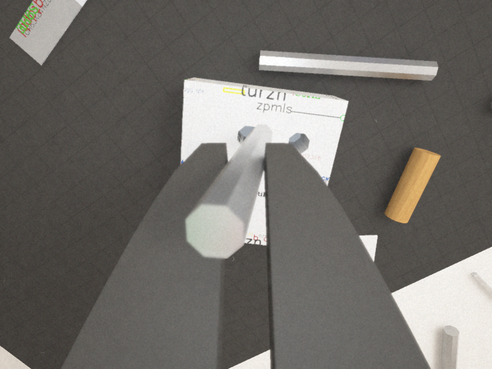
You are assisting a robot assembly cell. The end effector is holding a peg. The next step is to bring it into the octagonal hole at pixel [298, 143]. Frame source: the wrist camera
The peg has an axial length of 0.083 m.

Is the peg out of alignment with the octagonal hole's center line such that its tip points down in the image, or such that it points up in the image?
down
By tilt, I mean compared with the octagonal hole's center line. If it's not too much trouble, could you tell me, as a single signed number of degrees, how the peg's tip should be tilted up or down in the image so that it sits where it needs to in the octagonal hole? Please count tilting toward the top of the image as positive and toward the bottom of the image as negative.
+2.7°
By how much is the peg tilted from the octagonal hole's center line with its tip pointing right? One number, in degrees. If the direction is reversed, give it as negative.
7.1
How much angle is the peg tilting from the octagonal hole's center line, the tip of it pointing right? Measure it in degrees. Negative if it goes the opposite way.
7.1
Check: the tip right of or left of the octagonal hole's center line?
left
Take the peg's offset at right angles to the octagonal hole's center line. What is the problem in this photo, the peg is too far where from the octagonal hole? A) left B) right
A
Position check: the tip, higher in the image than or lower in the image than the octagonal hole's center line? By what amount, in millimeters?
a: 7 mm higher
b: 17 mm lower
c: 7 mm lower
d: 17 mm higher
a
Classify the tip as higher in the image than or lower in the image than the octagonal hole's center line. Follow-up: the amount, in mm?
higher, 7 mm
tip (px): [261, 134]
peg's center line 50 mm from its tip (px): [245, 169]
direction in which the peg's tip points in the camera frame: [0.13, -0.33, 0.94]
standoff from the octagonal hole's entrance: 13 mm
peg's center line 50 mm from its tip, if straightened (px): [270, 178]
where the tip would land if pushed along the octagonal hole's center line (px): [260, 128]
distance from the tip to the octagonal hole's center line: 19 mm
